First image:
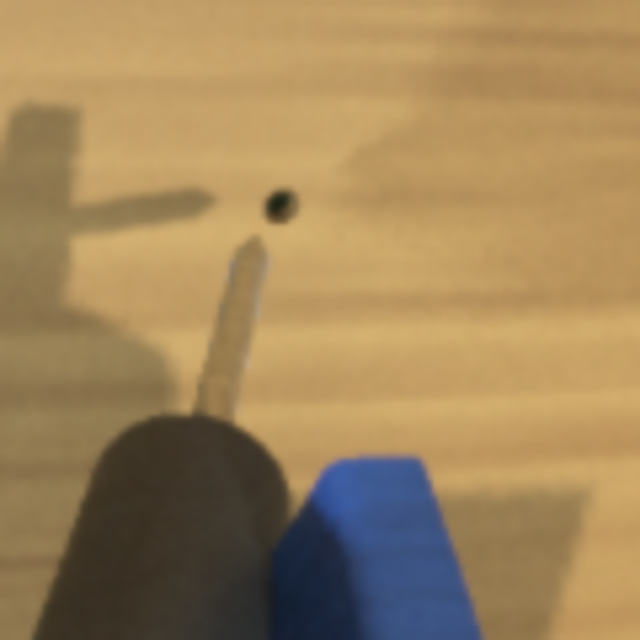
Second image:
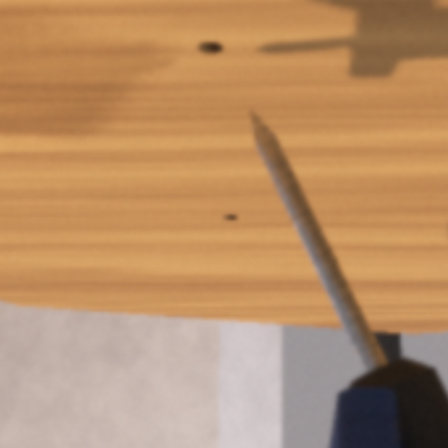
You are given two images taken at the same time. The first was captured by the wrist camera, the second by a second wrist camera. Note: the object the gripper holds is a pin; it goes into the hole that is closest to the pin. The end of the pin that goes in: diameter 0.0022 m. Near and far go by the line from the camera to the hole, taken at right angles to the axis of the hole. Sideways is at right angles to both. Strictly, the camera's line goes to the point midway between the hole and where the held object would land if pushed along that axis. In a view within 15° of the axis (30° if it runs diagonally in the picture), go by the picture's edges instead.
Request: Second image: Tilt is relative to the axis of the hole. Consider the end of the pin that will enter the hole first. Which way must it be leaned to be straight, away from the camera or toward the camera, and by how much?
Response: Toward the camera, 2°
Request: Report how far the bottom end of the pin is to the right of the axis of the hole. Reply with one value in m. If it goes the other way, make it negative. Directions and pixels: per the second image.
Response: 0.004
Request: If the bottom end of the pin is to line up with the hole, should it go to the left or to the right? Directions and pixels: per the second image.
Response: left
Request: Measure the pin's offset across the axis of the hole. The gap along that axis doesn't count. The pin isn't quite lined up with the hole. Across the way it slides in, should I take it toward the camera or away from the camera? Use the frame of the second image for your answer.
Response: toward
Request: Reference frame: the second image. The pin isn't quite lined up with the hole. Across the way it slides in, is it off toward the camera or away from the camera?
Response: away
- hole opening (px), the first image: [281, 206]
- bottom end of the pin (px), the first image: [256, 236]
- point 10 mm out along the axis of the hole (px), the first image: [337, 280]
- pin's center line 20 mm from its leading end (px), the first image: [215, 403]
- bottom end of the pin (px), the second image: [251, 111]
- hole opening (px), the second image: [210, 47]
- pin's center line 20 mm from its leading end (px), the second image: [342, 298]
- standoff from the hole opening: 0.006 m
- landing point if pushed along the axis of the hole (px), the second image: [251, 52]
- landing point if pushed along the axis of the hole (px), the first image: [224, 193]
